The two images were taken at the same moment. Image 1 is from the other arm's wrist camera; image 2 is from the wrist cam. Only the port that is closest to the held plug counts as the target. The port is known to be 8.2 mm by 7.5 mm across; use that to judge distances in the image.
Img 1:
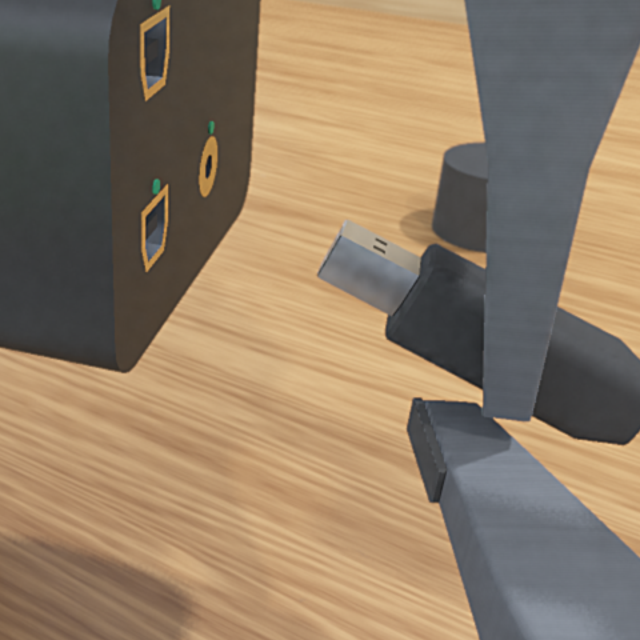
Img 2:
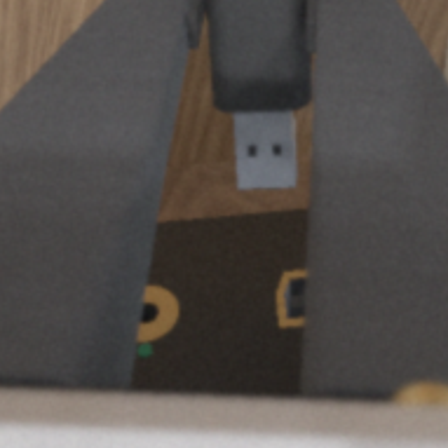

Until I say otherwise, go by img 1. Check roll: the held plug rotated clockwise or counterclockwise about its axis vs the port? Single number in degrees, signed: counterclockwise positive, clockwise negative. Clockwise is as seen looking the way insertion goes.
-9
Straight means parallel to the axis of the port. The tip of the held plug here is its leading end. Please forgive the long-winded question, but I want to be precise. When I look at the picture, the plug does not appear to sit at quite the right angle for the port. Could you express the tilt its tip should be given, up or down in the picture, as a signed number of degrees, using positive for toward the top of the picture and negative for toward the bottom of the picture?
-19°
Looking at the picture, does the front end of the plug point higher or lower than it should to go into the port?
higher
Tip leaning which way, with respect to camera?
Toward the camera.
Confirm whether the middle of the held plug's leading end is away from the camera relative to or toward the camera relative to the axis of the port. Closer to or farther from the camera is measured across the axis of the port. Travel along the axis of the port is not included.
Away
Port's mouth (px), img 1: (155, 229)
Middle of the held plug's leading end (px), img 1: (330, 248)
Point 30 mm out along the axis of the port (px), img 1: (368, 263)
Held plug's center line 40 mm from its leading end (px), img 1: (591, 385)
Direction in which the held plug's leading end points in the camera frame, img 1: [-0.88, -0.48, 0.08]
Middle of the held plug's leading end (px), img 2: (269, 178)
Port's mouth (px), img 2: (310, 296)
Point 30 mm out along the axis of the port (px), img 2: (311, 151)
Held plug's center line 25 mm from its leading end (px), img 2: (259, 9)
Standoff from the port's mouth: 24 mm
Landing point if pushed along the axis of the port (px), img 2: (271, 291)
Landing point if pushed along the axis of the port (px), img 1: (168, 223)
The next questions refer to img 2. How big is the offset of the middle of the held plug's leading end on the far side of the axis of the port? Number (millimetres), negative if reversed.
+1
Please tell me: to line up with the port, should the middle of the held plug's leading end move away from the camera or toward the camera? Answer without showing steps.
Toward
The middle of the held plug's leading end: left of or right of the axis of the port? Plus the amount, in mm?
Left, 6 mm
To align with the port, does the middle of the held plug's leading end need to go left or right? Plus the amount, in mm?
Right, 6 mm
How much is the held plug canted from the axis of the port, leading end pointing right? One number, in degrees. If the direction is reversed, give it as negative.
+3
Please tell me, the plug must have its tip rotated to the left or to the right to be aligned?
To the left.
